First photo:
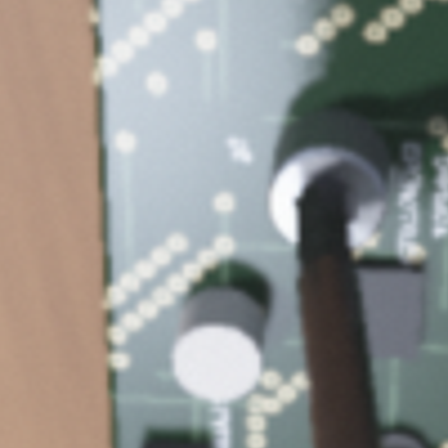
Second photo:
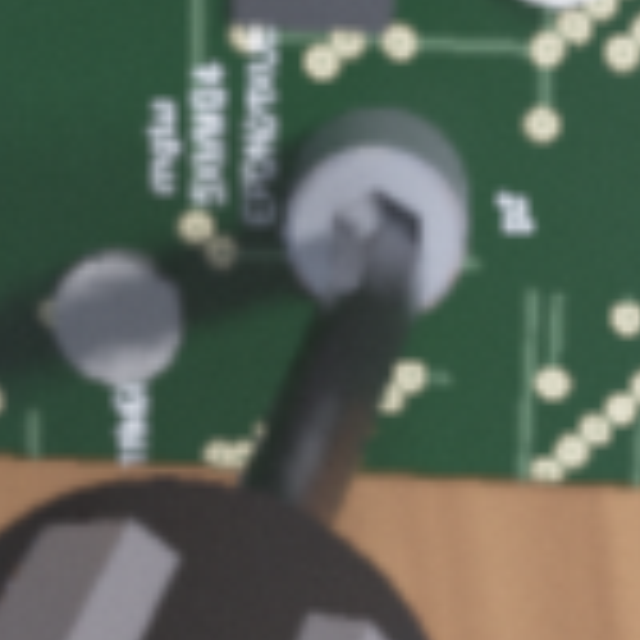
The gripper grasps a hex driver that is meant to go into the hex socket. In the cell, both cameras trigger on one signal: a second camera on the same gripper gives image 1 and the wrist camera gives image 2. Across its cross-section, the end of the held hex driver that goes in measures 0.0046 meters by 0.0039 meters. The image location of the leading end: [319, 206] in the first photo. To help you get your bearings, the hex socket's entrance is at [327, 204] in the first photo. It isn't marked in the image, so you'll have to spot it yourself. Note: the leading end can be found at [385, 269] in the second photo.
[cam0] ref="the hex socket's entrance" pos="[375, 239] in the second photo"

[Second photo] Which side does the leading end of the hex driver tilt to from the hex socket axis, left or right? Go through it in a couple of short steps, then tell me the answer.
Leading end at [385, 269]
30 mm back along its center line: [289, 495]
If it were straight, that would be at [364, 528]
The difference has a component of 78.1 px left
At about 23.83 px/mm, that's 78.1 / 23.83 = 3.3 mm
Its back end leans asin(3.3 / 30) = 6° that way, so its leading end points right
So: right
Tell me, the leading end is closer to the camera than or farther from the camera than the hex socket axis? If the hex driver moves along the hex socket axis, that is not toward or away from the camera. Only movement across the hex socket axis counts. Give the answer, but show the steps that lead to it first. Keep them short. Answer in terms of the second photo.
The second photo: leading end at [385, 269], hex socket at [375, 239]
The first photo: leading end at [319, 206], hex socket at [327, 204]
Let g be the gap along the axis, d the offset away from the second photo's camera, and s the offset to the right in the second photo
s ≈ 0.6 mm
In the second photo it looks 1.4 mm out along the axis: 0.34 g + 0.94 d = 1.4
In the first photo it looks 0.2 mm out along the axis: 0.5 g - 0.87 d - 0.01 s = 0.2
Solving: g = 1.8 mm, d = 0.8 mm
So: farther
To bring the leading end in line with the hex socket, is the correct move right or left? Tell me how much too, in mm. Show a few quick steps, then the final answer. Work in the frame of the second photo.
Leading end at [385, 269], hex socket at [375, 239]
Gap along the axis ≈ 1.8 mm
Pushed straight in, it lands at [386, 256]
Its miss has a component of 12.8 px right
Scale that way ≈ 20.23 px/mm
Offset = 12.8 / 20.23 = 0.6 mm
So: left, 0.6 mm
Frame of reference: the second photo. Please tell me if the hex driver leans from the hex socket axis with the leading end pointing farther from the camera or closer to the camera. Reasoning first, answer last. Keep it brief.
If it were straight, the hex driver would be seen about 21° from end-on
It's seen about 20° from end-on
Its back end leans 21 - 20 = 1° closer to the camera, so its leading end points farther from the camera
So: farther
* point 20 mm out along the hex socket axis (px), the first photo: [316, 352]
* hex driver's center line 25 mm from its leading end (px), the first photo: [343, 411]
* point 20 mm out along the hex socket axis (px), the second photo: [361, 398]
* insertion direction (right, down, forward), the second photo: [0.00, -0.58, 0.81]
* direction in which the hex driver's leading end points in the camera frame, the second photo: [0.10, -0.54, 0.83]
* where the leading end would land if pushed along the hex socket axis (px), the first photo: [320, 194]
